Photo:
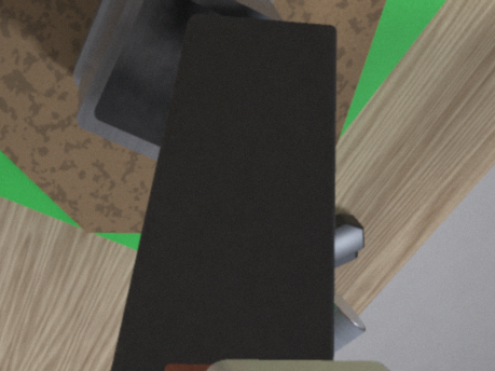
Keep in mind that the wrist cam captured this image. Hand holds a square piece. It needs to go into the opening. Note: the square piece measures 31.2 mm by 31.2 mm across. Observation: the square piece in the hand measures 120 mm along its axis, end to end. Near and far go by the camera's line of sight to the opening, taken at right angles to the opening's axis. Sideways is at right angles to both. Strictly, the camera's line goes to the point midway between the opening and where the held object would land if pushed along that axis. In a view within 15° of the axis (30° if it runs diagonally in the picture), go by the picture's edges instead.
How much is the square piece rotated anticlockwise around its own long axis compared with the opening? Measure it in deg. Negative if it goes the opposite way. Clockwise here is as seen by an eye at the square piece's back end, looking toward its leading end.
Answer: +20.4
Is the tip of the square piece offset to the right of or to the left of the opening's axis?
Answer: right
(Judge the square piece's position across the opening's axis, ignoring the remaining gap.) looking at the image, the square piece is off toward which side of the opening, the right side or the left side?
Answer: the right side
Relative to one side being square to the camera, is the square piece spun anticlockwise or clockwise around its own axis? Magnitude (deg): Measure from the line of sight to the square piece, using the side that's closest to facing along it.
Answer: 8.3 deg clockwise
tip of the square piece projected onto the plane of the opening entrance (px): [239, 79]
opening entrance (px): [177, 80]
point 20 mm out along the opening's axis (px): [184, 112]
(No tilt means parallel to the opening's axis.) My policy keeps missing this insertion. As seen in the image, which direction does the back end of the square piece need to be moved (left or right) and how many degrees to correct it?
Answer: Right, 14.5 degrees
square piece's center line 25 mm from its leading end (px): [234, 156]
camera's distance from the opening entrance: 17.8 cm
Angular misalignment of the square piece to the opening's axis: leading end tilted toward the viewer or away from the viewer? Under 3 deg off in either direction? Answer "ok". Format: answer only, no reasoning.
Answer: toward
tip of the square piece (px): [243, 88]
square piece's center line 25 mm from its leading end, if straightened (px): [261, 131]
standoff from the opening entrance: 6 mm
